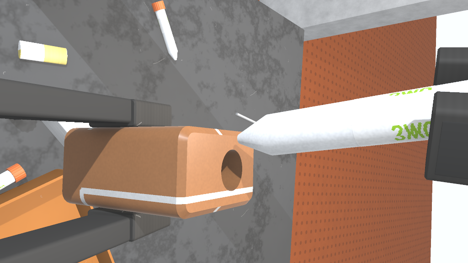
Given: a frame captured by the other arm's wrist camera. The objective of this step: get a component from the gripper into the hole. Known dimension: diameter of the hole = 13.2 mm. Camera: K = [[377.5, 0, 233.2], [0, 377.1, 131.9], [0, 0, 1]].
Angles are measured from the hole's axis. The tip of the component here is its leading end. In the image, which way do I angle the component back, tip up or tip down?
Tip up
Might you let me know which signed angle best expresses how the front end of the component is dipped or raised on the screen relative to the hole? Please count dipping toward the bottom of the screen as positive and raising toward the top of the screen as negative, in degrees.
+6°
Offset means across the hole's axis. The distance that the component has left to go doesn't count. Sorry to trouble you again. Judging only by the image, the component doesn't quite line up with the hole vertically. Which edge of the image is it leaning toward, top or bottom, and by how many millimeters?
Top, 9.8 mm
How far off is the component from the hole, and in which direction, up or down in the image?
9.8 mm up
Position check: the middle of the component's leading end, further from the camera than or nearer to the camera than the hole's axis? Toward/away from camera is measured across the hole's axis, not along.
nearer
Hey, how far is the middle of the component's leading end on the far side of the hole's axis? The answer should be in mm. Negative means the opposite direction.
-1.9
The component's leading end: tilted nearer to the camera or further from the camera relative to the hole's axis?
further
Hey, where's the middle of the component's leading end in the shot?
(239, 139)
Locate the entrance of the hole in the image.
(232, 170)
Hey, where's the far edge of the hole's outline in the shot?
(242, 169)
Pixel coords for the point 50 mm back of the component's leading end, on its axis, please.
(415, 115)
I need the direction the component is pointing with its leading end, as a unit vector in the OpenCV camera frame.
[-0.82, 0.12, 0.56]
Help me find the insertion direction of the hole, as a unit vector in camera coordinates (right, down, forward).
[-0.86, 0.01, 0.50]
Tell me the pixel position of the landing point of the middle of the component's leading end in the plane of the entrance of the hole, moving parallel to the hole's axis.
(230, 138)
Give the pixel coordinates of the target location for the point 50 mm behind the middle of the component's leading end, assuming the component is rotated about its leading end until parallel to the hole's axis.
(419, 139)
